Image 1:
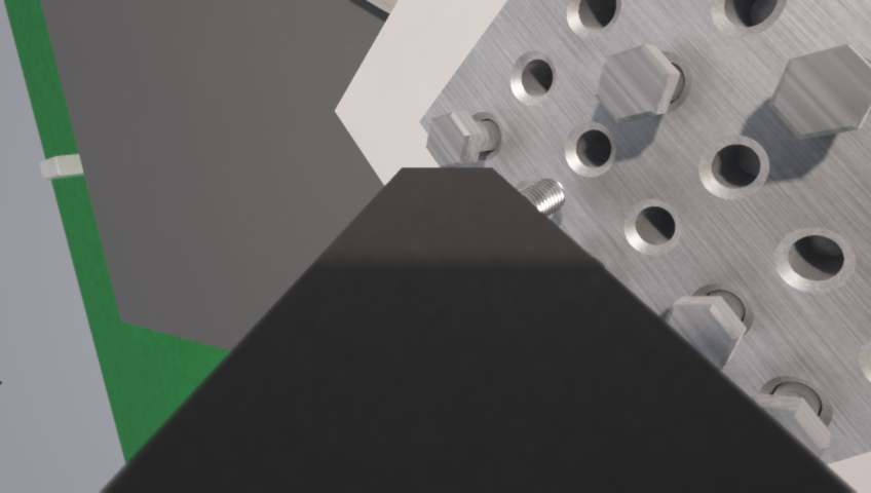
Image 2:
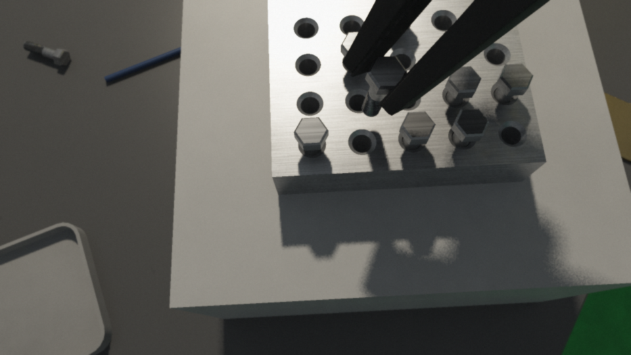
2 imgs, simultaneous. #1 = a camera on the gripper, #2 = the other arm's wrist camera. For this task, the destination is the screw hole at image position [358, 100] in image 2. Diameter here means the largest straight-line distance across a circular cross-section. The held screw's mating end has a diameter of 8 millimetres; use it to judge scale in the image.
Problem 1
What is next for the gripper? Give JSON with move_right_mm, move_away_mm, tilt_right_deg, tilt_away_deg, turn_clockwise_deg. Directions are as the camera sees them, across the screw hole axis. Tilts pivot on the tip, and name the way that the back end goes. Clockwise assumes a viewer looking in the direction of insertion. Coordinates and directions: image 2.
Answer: {"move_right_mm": -5.7, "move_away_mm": 8.0, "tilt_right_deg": -5, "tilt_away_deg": 5, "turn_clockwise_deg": 0}
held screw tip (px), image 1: (550, 194)
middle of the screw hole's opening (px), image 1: (589, 149)
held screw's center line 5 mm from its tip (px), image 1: (538, 200)
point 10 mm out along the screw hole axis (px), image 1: (567, 154)
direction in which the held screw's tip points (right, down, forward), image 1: [0.67, -0.34, 0.67]
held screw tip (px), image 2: (370, 108)
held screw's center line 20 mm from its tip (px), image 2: (379, 89)
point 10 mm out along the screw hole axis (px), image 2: (360, 90)
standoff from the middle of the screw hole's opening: 9.9 mm
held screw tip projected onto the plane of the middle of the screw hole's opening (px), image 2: (368, 118)
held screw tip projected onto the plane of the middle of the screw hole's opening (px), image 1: (572, 187)
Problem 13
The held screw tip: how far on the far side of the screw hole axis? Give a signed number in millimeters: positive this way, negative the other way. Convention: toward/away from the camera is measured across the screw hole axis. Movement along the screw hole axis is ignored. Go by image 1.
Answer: 6.4
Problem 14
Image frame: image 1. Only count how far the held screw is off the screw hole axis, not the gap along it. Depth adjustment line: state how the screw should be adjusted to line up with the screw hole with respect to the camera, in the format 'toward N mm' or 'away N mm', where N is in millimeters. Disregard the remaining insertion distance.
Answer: toward 6.4 mm
